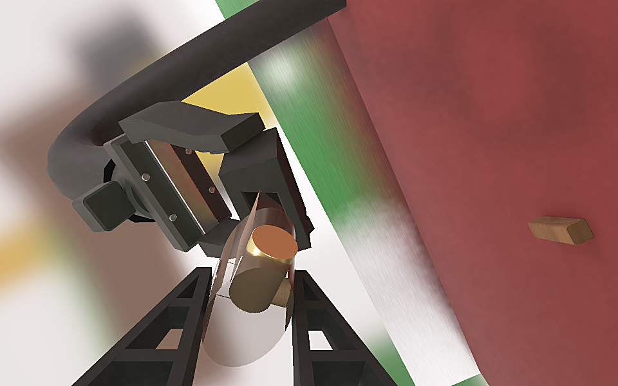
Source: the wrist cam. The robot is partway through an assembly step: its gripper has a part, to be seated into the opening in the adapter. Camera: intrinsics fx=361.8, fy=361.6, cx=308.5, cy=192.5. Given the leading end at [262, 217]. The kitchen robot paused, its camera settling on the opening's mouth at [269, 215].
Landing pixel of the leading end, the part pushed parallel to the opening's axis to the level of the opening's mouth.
[263, 202]
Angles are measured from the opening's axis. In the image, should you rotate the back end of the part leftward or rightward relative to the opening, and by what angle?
Rightward, 4°
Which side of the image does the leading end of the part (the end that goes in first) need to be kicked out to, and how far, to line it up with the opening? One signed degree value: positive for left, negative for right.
4°
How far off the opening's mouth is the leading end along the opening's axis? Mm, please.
12.3 mm
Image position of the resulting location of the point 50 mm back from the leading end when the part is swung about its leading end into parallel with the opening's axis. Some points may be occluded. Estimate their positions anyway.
[258, 314]
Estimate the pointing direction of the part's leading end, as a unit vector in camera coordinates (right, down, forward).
[-0.02, -0.52, 0.85]
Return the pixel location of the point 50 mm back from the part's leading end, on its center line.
[246, 317]
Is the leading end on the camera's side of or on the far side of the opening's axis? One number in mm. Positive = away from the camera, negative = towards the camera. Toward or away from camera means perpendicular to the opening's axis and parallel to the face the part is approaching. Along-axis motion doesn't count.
-6.8
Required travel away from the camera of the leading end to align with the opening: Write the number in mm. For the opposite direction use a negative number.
6.8
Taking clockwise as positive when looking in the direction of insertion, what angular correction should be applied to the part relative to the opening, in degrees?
-39°
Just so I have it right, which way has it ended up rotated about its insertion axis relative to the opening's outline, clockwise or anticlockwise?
Clockwise
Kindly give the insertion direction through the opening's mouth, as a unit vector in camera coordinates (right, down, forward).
[-0.08, -0.50, 0.86]
